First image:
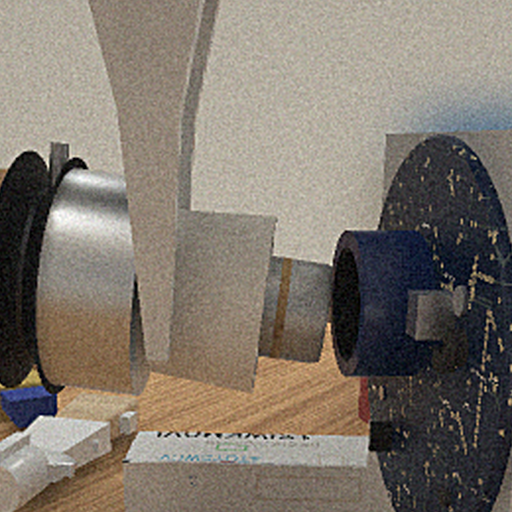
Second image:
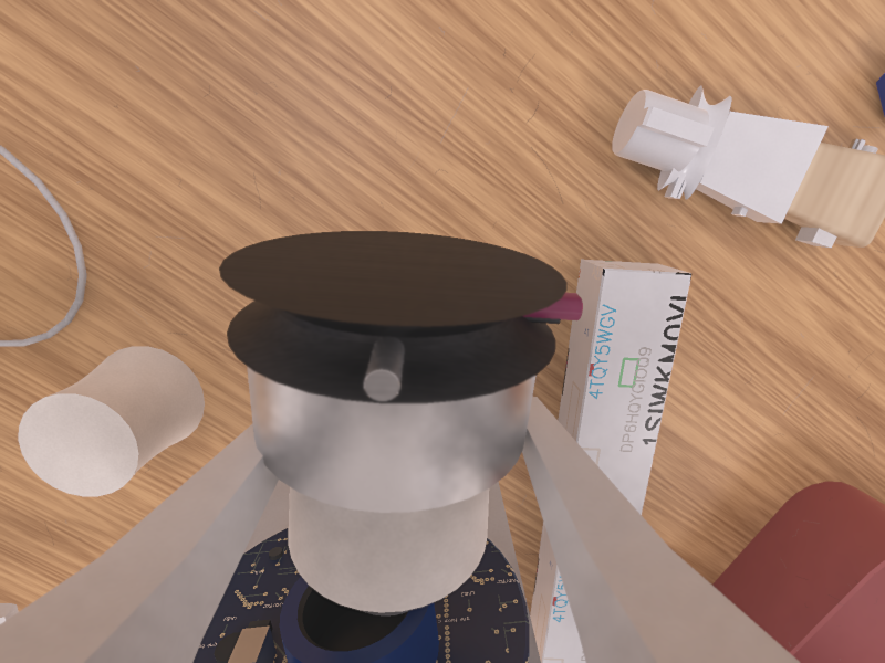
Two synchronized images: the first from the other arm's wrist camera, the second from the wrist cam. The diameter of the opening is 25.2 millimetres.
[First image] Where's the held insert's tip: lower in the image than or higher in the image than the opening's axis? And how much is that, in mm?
2.4 mm lower
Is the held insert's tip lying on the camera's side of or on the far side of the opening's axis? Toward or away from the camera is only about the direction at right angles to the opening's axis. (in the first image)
far side
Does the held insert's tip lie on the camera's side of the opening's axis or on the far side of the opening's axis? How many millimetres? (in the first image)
8.1 mm to the far side
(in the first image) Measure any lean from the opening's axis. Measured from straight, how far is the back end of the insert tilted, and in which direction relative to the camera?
9°, away from the camera
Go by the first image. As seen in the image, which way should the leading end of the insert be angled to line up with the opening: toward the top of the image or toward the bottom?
top
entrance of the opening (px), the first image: (345, 304)
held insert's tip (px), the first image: (325, 314)
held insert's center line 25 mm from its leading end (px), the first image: (225, 300)
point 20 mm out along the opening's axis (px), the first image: (262, 305)
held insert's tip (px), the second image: (388, 568)
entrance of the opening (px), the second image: (357, 596)
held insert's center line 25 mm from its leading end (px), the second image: (391, 486)
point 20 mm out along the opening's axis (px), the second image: (342, 524)
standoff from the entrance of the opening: 3.3 mm
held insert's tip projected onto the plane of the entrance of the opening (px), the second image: (390, 579)
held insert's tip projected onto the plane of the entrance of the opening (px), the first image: (337, 314)
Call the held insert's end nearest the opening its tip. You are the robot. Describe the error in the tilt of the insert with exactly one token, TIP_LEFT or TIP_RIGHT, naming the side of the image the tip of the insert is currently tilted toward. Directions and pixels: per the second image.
TIP_LEFT
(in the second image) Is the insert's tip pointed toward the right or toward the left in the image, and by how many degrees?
Toward the left, 8°
